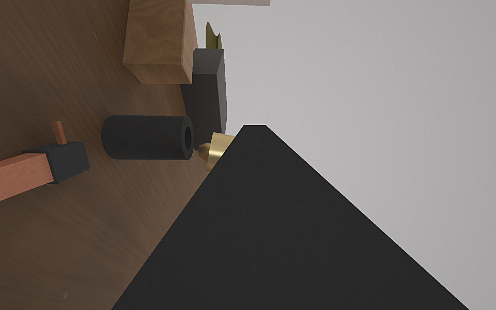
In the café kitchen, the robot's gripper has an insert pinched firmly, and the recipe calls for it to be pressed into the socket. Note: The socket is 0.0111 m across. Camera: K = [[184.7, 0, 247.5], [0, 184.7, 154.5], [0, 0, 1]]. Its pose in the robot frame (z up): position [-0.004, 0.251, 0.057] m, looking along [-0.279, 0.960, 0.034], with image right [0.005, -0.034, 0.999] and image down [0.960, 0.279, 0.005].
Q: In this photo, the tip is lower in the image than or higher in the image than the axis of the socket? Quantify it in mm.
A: Lower, 6.0 mm

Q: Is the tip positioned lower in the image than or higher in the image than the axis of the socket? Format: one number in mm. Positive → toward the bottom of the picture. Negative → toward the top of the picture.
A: 6.0

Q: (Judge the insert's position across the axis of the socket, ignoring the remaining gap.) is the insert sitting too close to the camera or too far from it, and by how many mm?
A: too far from the camera, 11.0 mm

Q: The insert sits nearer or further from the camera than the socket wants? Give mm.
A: Further, 11.0 mm.

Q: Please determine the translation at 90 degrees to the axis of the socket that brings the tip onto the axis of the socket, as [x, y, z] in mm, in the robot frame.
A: [-2.0, -12.4, 0.0]

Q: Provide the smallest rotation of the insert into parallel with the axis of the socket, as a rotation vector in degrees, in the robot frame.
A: [9, -7, 0]

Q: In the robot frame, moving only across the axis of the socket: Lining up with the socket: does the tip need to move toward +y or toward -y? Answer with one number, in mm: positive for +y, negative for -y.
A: -12.4

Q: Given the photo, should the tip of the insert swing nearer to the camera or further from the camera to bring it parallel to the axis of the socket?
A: Further

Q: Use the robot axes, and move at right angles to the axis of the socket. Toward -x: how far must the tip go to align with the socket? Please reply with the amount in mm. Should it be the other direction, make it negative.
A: 2.0

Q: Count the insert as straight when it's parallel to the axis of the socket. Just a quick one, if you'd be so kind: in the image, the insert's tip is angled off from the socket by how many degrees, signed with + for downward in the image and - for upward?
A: -10°
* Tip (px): (198, 150)
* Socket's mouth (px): (188, 138)
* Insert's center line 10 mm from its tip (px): (217, 153)
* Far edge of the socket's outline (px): (191, 138)
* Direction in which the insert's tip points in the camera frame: [-0.97, -0.17, -0.15]
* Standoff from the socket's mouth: 2.3 mm
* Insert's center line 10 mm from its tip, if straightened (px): (217, 150)
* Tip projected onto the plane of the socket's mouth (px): (194, 150)
